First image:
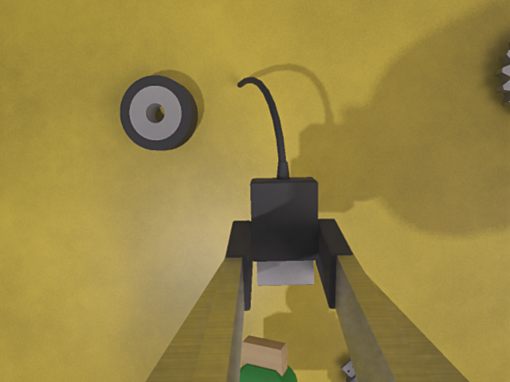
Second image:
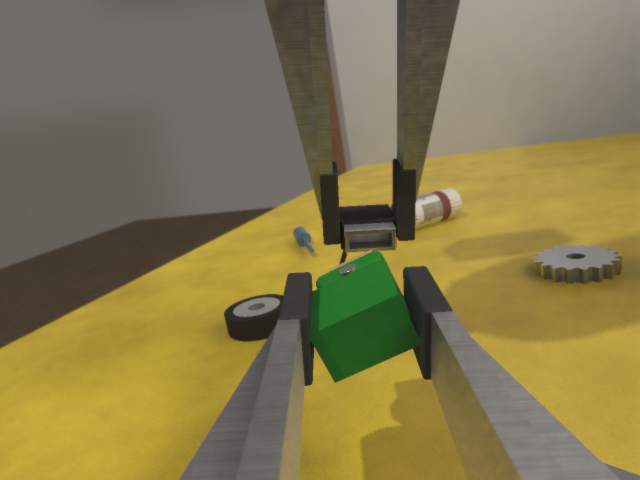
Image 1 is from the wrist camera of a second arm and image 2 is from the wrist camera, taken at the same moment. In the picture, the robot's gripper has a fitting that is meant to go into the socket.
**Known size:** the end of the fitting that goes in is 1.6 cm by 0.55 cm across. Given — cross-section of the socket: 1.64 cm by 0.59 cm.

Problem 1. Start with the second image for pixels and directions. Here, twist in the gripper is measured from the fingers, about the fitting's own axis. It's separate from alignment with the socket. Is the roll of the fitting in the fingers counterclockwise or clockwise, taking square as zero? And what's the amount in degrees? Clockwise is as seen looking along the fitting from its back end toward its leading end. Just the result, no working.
counterclockwise, 24°
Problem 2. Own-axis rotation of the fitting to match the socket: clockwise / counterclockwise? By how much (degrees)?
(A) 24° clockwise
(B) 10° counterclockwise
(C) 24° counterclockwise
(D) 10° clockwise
A
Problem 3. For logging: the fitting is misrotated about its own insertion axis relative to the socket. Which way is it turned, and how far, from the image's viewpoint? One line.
counterclockwise 24 degrees
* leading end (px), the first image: (263, 342)
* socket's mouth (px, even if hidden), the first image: (284, 281)
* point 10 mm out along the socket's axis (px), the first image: (285, 307)
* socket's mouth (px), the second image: (370, 240)
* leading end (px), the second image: (353, 266)
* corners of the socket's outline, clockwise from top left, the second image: (348, 234), (391, 232), (391, 246), (349, 249)
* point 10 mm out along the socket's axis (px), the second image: (372, 248)
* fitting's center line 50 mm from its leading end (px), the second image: (364, 336)
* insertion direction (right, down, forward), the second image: [-0.01, -0.27, 0.96]
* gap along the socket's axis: 24.0 mm
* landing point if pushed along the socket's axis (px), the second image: (349, 245)
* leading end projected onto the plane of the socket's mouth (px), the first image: (262, 280)
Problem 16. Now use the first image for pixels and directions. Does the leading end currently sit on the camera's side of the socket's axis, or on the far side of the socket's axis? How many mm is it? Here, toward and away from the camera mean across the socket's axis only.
far side, 1.2 mm
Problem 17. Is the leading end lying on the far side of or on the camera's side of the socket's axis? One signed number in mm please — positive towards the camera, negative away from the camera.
-1.2
